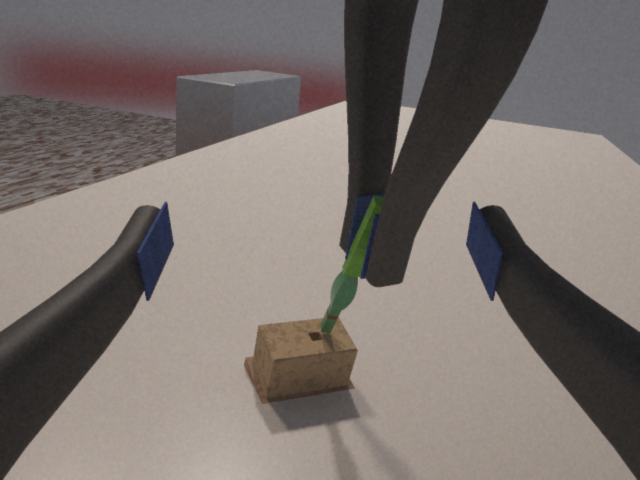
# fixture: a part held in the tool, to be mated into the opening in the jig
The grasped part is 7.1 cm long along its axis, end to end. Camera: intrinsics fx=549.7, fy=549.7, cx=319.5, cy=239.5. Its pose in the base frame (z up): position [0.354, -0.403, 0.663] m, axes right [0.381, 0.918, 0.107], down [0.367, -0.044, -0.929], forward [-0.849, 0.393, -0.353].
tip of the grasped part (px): [325, 328]
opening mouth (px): [315, 336]
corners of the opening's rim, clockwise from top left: [307, 332], [318, 331], [323, 339], [311, 341]
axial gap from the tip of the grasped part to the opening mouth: 1.7 mm
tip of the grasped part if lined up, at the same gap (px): [316, 332]
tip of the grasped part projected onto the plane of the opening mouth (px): [324, 331]
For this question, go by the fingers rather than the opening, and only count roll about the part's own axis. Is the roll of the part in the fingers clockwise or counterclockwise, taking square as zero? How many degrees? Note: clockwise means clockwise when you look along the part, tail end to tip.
Unclear from this view: somewhere between 26° clockwise and 8° counterclockwise. I'd look again from closer, or from another side.
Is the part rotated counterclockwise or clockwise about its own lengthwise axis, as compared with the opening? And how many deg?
Can't tell exactly from this view: somewhere between 20° clockwise and 13° counterclockwise. I'd look again from closer, or from another side.
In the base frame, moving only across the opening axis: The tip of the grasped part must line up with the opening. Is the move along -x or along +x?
+x
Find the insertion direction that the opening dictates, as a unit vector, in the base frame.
[-0.20, 0.00, -0.98]
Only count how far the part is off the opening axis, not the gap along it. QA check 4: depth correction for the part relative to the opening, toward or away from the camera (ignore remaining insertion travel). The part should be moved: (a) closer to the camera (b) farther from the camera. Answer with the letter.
a
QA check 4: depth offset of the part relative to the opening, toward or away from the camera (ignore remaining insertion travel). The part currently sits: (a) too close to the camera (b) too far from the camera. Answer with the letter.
b
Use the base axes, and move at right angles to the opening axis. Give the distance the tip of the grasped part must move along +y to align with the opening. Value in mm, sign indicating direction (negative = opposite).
-4.6
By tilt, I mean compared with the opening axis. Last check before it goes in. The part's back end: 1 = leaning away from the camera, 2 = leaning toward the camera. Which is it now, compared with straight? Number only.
2
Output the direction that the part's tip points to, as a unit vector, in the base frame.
[-0.48, 0.04, -0.88]
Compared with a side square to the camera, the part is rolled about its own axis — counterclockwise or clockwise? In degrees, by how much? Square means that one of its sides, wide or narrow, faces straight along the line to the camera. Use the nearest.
Unclear from this view: probably between 6° counterclockwise and 40° counterclockwise. I'd look again from closer, or from another side.
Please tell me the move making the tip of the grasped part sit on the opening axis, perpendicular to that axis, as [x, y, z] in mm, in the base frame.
[1.8, -4.6, -0.4]
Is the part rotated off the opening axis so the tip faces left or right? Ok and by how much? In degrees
left, 6°
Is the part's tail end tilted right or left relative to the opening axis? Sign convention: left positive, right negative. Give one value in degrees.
-6
